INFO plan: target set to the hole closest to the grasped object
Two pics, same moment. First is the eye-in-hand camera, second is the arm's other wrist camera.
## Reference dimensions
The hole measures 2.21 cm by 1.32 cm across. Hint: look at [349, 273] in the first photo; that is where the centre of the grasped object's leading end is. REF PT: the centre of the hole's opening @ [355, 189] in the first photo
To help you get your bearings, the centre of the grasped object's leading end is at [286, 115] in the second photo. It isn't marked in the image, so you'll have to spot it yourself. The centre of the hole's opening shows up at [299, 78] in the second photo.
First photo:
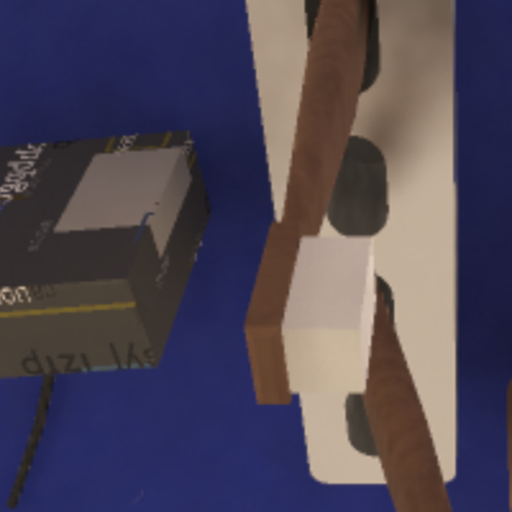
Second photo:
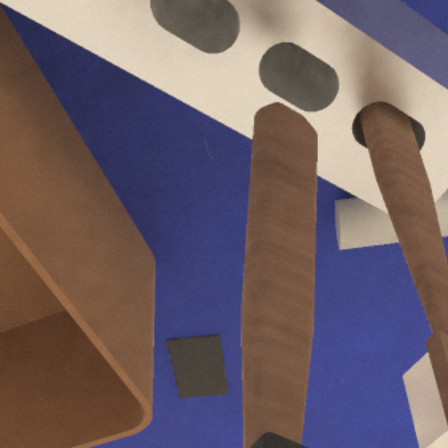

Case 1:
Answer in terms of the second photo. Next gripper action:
Swing the grasped object's back end 9 deg to the right and 11 deg nearer to the camera, pivoting on its leading end. Move the grasped object 4.5 mm to the right and 4.0 mm further from the camera. Then slide it straight in.
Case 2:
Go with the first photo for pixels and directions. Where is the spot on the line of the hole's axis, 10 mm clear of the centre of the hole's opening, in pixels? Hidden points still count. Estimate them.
[351, 212]
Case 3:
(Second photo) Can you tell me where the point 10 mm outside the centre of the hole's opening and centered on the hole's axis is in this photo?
[303, 99]
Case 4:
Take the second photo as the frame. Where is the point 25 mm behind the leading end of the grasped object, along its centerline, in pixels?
[283, 198]
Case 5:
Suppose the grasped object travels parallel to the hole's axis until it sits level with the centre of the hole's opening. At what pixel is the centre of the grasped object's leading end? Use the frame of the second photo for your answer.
[279, 66]
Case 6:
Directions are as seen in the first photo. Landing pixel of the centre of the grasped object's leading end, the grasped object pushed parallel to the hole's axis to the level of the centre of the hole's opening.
[358, 216]
